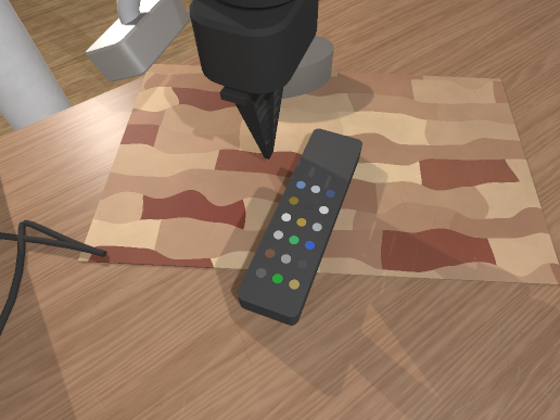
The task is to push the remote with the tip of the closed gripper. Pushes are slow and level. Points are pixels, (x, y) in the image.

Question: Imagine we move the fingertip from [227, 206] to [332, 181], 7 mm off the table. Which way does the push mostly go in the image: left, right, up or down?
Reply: right

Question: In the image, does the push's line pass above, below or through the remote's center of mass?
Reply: Above it

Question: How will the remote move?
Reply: It slides, and turns clockwise by about 20° (seen from above).
